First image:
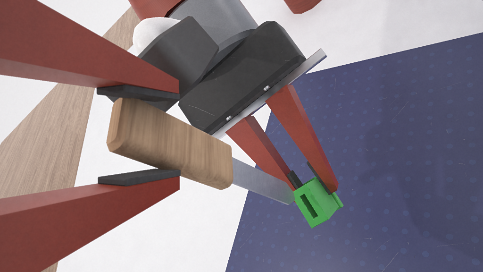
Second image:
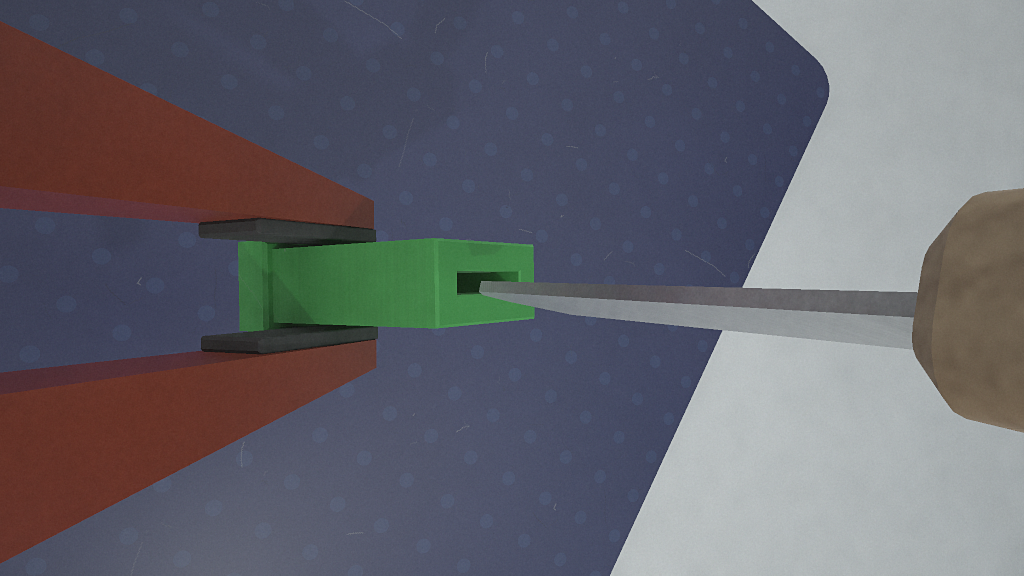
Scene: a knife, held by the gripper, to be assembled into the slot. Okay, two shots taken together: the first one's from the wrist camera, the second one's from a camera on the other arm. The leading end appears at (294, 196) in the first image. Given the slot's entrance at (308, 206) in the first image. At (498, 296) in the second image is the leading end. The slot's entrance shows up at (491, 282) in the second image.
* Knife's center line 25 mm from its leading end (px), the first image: (269, 186)
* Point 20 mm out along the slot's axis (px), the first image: (299, 213)
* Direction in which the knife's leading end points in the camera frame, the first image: [0.63, 0.36, 0.69]
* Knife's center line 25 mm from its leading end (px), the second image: (613, 304)
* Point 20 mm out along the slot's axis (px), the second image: (611, 280)
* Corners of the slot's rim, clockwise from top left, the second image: (458, 271), (519, 271), (520, 292), (458, 294)
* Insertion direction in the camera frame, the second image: [-0.82, 0.01, 0.58]
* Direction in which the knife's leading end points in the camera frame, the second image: [-0.47, -0.02, 0.88]
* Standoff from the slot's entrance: 8 mm
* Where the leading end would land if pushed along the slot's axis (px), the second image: (450, 296)
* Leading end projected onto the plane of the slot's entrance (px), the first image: (298, 194)
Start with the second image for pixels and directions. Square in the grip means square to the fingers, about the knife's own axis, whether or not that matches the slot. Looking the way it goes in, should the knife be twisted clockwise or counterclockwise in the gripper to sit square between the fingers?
It should be twisted clockwise in the gripper.
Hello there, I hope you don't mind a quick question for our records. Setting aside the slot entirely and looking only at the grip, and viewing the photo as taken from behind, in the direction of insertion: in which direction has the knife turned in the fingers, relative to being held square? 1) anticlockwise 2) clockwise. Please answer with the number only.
1
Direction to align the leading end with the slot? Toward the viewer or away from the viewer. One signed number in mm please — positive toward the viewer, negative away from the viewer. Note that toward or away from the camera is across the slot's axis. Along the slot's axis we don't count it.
-9
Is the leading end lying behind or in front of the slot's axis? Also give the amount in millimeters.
9 mm in front
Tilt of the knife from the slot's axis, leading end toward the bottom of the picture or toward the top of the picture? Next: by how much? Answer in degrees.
1.5 degrees up
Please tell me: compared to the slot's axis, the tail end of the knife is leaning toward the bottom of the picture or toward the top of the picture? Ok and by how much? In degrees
1.5 degrees down
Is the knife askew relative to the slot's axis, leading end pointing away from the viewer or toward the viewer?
Away
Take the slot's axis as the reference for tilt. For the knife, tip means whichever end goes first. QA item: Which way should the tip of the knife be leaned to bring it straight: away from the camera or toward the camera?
The tip should be leaned 26.5° toward the camera.
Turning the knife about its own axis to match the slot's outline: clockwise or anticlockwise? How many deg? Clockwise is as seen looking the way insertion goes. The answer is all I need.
13.6 degrees anticlockwise
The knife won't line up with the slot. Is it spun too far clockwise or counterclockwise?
It's spun 13.6° too far clockwise.
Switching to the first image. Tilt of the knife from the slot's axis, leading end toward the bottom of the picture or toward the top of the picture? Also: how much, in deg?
21.1 degrees down
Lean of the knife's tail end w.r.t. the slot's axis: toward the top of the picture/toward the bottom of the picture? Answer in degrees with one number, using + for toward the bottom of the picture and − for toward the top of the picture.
-21.1
